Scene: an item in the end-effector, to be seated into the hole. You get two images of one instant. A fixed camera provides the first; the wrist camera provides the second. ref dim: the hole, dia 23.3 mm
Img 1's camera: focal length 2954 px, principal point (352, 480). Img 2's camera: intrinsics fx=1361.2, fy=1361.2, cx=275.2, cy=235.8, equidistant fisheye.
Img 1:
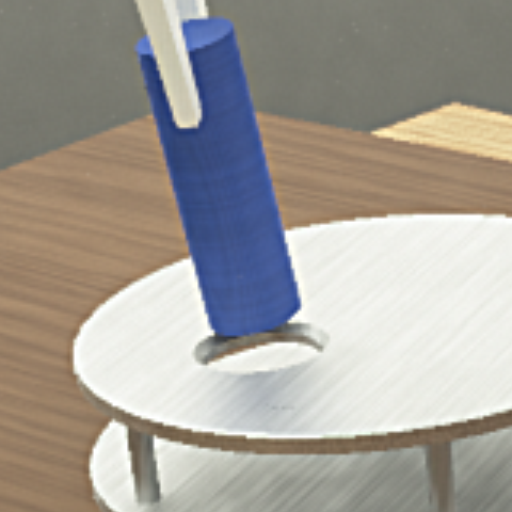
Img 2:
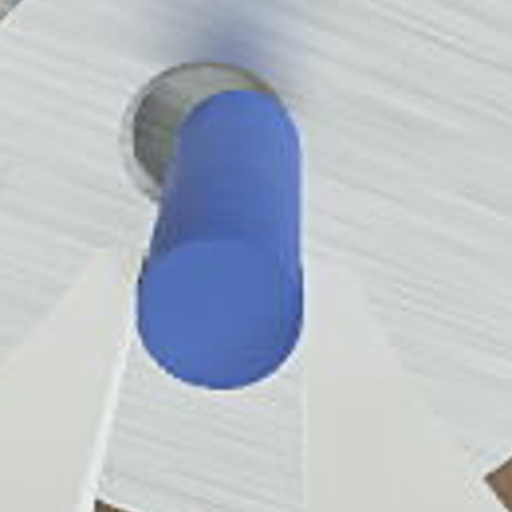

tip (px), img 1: (255, 314)
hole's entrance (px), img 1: (261, 346)
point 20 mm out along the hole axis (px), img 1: (249, 249)
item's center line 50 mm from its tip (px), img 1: (194, 76)
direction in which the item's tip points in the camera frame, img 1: [0.21, 0.87, 0.44]
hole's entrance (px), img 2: (205, 141)
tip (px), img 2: (238, 149)
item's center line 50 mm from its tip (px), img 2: (222, 286)
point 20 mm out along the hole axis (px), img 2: (205, 201)
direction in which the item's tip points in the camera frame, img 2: [0.01, -0.38, 0.93]
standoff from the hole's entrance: 4.9 mm
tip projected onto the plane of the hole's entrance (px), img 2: (237, 136)
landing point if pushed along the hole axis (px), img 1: (258, 337)

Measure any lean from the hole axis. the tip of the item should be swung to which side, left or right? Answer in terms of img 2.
left

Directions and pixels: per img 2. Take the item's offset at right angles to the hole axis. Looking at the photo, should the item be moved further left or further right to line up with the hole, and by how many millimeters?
Further left, 4.9 mm

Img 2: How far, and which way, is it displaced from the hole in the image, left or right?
4.9 mm right

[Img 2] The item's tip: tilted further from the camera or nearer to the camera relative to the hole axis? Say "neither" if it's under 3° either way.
further

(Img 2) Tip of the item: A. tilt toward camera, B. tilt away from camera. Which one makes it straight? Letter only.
A

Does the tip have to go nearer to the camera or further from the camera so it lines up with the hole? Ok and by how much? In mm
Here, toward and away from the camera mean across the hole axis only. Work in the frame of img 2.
further, 0.9 mm
